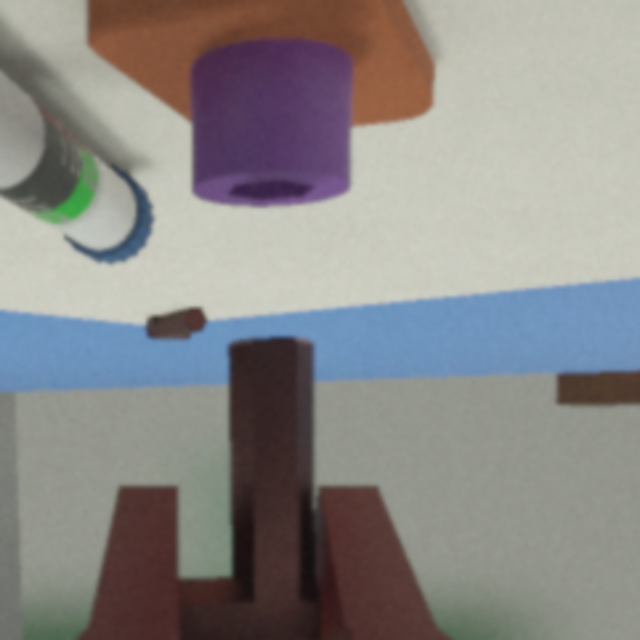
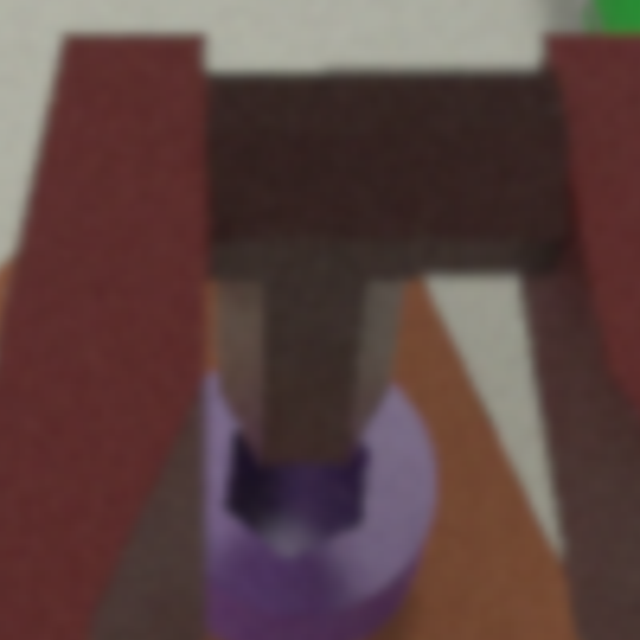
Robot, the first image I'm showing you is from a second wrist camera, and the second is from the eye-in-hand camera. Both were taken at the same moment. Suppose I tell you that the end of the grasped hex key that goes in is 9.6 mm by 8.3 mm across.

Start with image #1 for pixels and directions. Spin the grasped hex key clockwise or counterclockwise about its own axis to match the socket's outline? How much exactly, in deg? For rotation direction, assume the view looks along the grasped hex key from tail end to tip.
counterclockwise, 22°

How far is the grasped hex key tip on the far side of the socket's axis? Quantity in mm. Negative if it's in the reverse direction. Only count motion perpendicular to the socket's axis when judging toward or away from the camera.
0.2

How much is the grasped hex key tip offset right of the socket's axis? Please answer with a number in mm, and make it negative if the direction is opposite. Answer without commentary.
0.0

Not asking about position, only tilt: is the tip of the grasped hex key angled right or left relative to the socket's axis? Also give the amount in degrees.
left, 1°
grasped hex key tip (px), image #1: [270, 339]
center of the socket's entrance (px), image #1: [270, 190]
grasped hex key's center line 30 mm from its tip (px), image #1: [273, 607]
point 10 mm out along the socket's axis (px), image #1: [270, 285]
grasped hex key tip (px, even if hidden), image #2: [303, 396]
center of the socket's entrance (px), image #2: [296, 478]
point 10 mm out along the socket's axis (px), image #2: [301, 429]
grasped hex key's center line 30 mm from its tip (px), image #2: [314, 185]
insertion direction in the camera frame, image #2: [0.01, 0.37, 0.93]
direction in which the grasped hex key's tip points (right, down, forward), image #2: [0.02, 0.37, 0.93]
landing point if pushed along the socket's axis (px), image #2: [295, 476]
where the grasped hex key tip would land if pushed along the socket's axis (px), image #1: [271, 191]

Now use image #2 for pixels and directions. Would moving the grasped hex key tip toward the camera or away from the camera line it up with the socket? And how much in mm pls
toward, 0.2 mm
